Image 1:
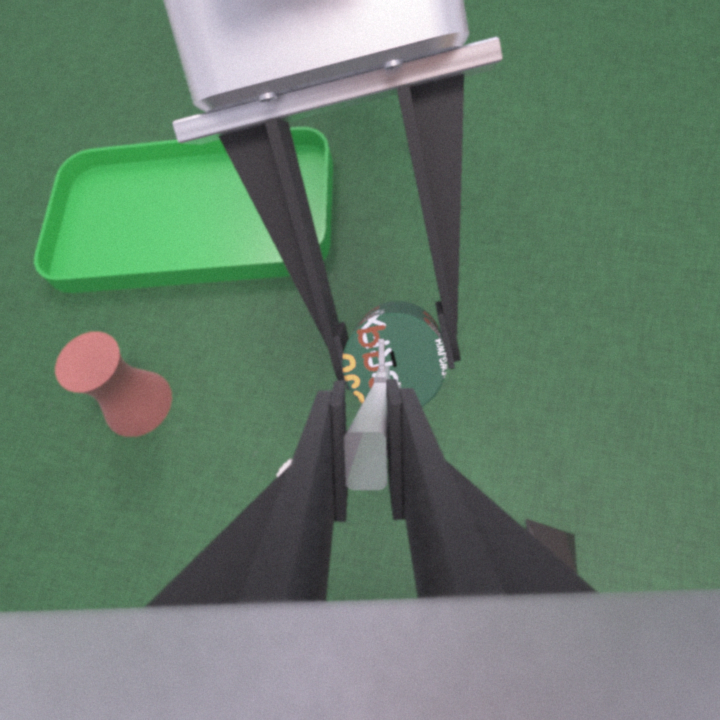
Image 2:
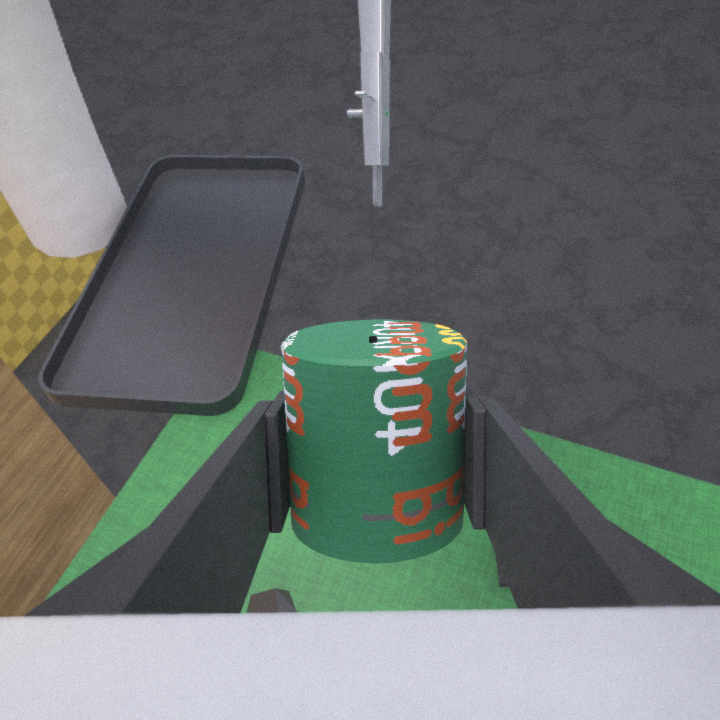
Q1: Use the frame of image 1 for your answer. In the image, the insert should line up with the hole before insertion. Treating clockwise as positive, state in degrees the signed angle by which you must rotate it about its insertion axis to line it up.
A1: -11°

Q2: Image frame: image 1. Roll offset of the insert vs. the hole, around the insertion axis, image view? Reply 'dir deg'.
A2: cw 11

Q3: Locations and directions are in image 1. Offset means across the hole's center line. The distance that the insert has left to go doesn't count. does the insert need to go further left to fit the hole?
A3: no

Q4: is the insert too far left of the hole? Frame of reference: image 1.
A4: yes

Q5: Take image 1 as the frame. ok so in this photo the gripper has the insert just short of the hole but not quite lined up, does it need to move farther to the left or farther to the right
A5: farther to the right
